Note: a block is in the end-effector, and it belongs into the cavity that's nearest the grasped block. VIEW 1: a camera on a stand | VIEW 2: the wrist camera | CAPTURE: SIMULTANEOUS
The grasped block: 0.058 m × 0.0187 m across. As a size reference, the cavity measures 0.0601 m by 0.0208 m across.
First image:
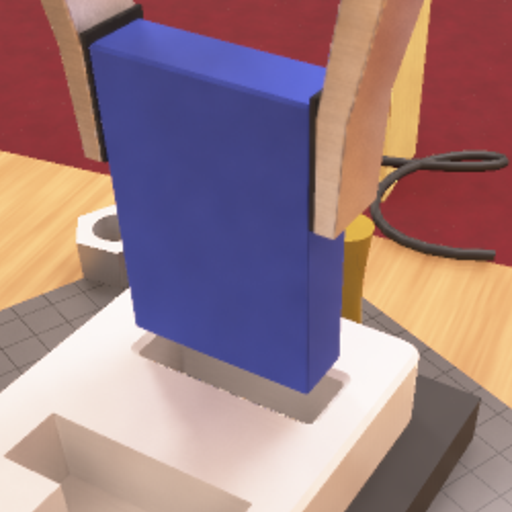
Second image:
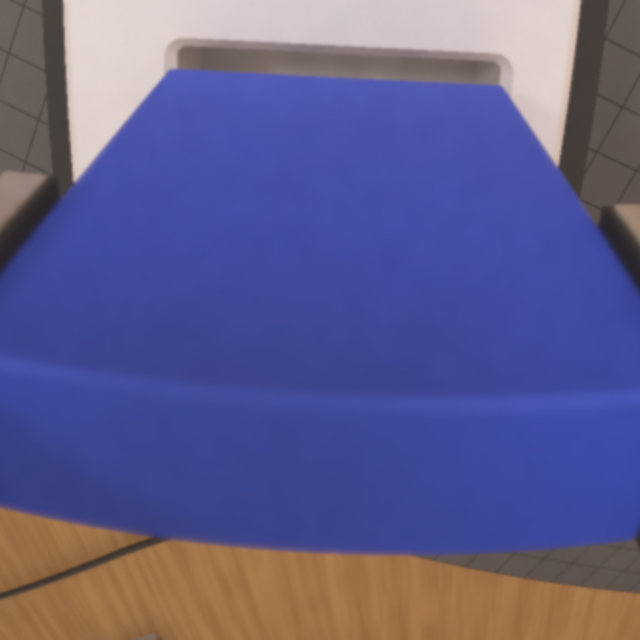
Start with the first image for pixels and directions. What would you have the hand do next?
It's lined up and straight, so push it straight in.

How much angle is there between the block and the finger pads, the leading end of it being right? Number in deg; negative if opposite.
0

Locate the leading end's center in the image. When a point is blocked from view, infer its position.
(236, 343)

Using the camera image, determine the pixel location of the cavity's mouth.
(239, 363)

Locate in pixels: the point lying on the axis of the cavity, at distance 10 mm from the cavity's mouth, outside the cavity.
(237, 336)

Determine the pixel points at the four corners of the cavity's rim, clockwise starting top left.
(135, 348), (176, 312), (346, 377), (310, 420)

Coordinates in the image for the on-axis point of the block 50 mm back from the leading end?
(225, 183)

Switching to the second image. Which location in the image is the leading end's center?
(333, 128)

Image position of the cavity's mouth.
(336, 111)

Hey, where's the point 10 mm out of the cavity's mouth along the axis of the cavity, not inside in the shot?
(335, 130)

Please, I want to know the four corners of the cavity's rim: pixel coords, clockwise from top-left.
(174, 47), (504, 64), (491, 170), (175, 154)

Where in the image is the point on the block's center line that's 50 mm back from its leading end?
(325, 284)

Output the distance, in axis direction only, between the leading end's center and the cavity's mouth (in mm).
8 mm

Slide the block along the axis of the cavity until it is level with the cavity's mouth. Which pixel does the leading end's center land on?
(334, 113)

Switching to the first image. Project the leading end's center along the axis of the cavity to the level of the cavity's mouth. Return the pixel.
(237, 363)

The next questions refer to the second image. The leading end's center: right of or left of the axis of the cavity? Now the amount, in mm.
0 mm
